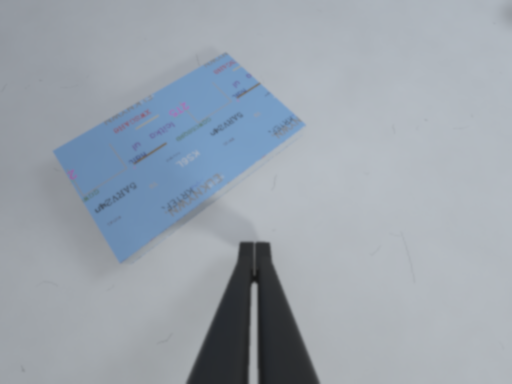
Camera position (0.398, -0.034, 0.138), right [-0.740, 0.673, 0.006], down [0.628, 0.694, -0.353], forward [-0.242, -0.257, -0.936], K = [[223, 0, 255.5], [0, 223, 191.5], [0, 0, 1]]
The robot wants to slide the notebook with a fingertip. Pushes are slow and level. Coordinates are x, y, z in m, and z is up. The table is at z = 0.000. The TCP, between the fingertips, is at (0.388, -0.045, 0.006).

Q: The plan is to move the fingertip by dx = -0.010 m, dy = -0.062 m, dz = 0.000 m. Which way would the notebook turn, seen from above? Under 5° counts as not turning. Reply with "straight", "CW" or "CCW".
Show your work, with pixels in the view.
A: The push goes from (254, 248) to (202, 167).
In the view, it goes mostly up.
The center of mass is at (185, 142).
The push's line passes through the center of mass.
Pushing up, through the center of mass, slides it with almost no turn.
Answer: straight

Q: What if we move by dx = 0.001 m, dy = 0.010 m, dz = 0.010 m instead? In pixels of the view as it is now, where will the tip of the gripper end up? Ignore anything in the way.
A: (266, 262)

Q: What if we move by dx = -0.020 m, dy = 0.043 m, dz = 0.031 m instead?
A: (359, 284)

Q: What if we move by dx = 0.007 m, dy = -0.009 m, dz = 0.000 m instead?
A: (235, 245)
